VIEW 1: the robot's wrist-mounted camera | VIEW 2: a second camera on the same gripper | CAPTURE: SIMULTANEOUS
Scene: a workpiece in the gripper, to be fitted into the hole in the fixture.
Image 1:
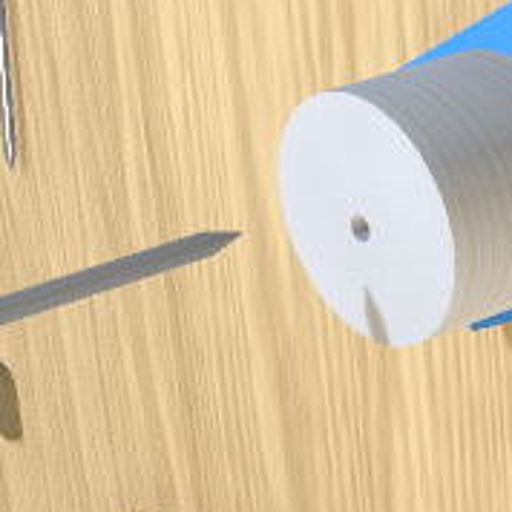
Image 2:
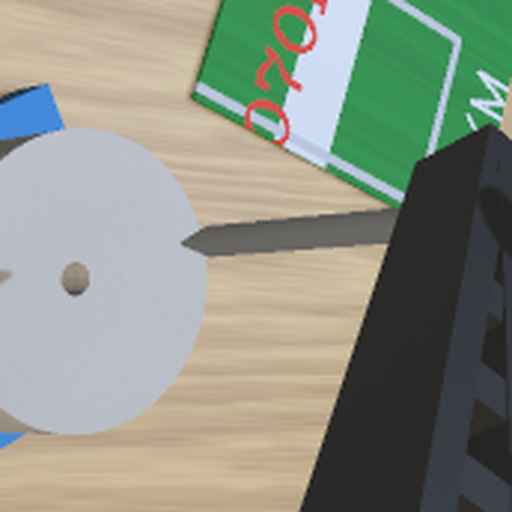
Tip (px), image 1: (240, 232)
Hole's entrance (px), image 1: (360, 228)
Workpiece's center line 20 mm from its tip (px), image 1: (91, 281)
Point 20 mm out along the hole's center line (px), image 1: (217, 276)
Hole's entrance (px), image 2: (75, 279)
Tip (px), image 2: (182, 243)
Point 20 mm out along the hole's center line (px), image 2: (192, 271)
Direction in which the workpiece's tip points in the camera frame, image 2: [-0.72, 0.17, 0.68]
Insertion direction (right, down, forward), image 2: [-0.72, 0.17, 0.68]
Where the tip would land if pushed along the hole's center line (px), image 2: (100, 250)
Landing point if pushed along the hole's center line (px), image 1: (341, 200)
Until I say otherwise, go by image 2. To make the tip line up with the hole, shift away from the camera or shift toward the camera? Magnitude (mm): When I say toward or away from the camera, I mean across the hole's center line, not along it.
3.2 mm toward
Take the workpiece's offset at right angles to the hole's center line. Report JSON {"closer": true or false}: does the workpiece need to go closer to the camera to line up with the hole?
{"closer": true}
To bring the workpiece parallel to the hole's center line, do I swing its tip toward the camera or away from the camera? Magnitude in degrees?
0 degrees
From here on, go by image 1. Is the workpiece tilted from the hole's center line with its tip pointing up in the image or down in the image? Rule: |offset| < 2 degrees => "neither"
neither
